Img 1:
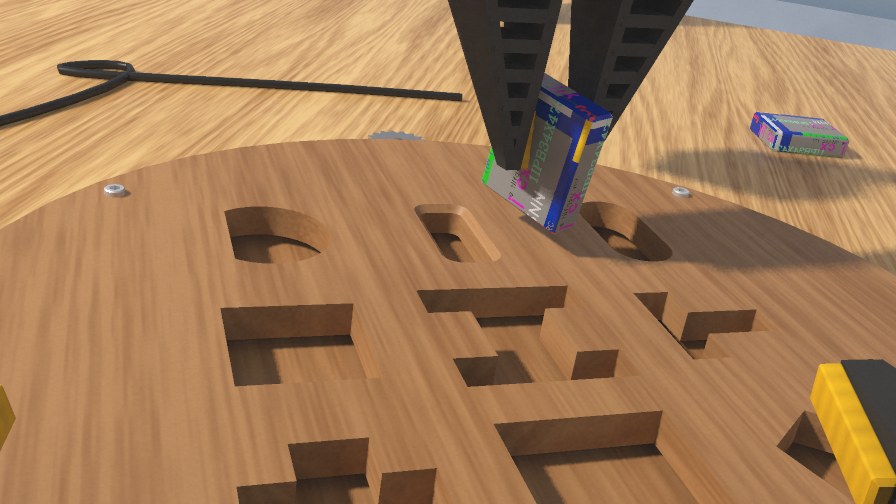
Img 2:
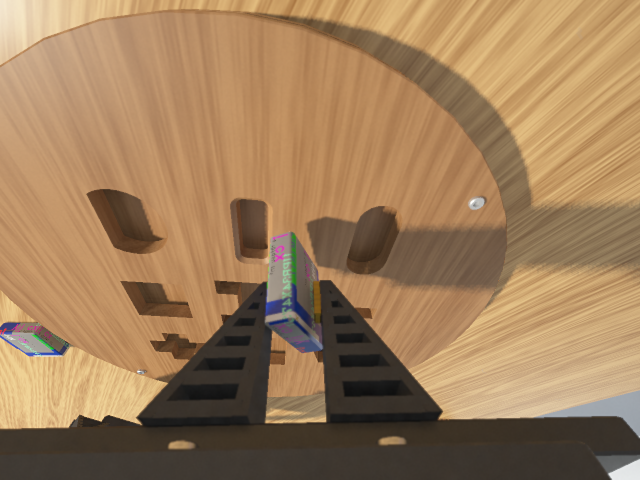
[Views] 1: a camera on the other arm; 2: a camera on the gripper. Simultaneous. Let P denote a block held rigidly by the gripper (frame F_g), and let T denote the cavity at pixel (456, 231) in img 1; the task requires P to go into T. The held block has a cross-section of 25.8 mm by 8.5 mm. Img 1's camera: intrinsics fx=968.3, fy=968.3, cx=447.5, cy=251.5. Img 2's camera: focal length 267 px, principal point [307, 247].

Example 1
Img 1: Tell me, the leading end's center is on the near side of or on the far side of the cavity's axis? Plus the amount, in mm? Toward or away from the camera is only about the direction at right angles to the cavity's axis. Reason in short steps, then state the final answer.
Img 1: leading end at [526, 205], cavity at [456, 231]
Img 2: leading end at [296, 254], cavity at [252, 234]
Let g be the gap along the axis, d the offset away from img 1's camera, and s the offset to the right in img 1
s ≈ 15.8 mm
In img 1 it looks 8.9 mm out along the axis: 0.91 g + 0.42 d - 0.02 s = 8.9
In img 2 it looks 3.3 mm out along the axis: 0.66 g - 0.74 d + 0.15 s = 3.3
Solving: g = 7.6 mm, d = 5.5 mm
So: 5.5 mm to the far side

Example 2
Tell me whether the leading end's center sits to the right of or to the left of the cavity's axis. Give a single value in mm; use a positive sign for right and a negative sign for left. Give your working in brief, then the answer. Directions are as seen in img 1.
Leading end at [526, 205], cavity at [456, 231]
Gap along the axis ≈ 7.6 mm
Pushed straight in, it lands at [521, 233]
Its miss has a component of 64.4 px right
Scale that way ≈ 4.07 px/mm
Offset = 64.4 / 4.07 = 15.8 mm
So: +15.8

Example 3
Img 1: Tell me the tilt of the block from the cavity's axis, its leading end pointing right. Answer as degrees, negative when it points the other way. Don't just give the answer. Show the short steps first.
Leading end at [526, 205]
30 mm back along its center line: [561, 94]
If it were straight, that would be at [548, 87]
The difference has a component of 13.7 px right
At about 4.37 px/mm, that's 13.7 / 4.37 = 3.1 mm
Its tail end leans asin(3.1 / 30) = 6° that way, so its leading end points left
So: -6

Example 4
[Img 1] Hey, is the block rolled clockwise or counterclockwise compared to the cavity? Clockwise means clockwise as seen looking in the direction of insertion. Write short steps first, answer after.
Across its leading end, its midline runs from [492, 180] to [562, 230]
Matched to the cavity, that would run from [510, 179] to [543, 233]
So it's rolled about 27° counterclockwise
So: Counterclockwise

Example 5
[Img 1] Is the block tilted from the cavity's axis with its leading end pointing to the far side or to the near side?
Far side

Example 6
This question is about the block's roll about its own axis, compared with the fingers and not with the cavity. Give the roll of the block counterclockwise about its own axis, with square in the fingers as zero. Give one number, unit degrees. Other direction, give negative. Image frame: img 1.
+20
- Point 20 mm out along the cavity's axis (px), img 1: [467, 155]
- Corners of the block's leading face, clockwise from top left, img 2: [272, 236], [291, 231], [316, 269], [300, 273]
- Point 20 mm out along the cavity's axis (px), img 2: [243, 274]
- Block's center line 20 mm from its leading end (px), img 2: [296, 304]
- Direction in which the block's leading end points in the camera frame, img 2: [-0.04, -0.77, 0.63]
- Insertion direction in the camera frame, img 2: [0.00, -0.67, 0.74]
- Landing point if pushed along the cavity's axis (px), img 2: [296, 240]
